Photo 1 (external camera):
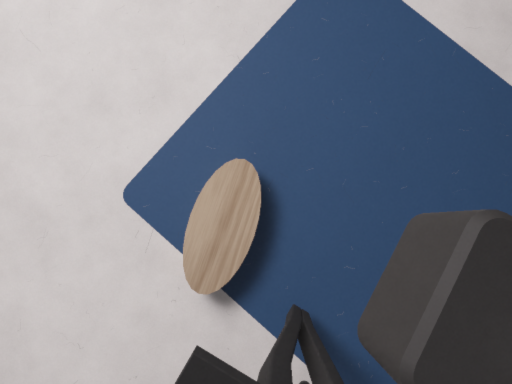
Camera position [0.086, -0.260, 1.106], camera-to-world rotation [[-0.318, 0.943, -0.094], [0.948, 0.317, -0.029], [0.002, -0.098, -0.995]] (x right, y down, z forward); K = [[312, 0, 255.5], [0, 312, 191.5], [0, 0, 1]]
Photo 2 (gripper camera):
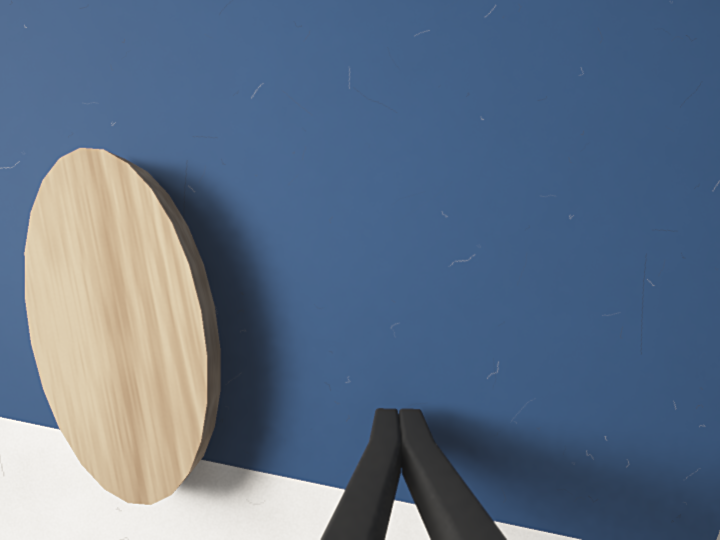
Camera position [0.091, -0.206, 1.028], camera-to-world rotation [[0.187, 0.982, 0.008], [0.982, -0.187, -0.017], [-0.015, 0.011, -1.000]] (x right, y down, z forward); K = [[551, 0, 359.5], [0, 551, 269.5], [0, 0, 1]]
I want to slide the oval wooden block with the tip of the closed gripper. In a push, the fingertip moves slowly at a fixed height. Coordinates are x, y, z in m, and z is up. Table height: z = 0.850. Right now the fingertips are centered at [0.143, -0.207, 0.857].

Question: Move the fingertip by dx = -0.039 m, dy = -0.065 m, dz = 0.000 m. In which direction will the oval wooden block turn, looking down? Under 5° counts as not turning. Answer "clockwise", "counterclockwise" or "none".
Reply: none

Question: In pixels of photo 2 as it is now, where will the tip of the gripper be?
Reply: [170, 339]

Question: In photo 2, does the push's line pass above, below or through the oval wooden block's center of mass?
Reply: Through it
